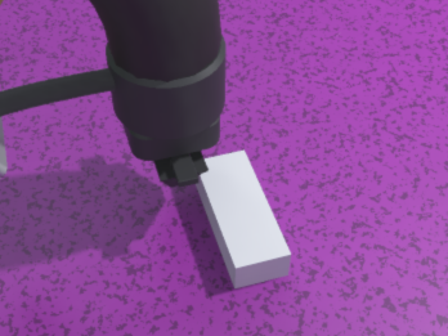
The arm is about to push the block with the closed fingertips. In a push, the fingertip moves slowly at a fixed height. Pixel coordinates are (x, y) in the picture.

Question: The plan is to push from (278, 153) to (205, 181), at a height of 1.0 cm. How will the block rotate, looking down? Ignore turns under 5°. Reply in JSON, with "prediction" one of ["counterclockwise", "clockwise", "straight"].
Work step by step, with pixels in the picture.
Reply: In the picture, it goes mostly left.
The center of mass is at (239, 216).
The push's line passes above the center of mass.
Pushing left, above the center of mass, turns it counterclockwise.
Answer: {"prediction": "counterclockwise"}
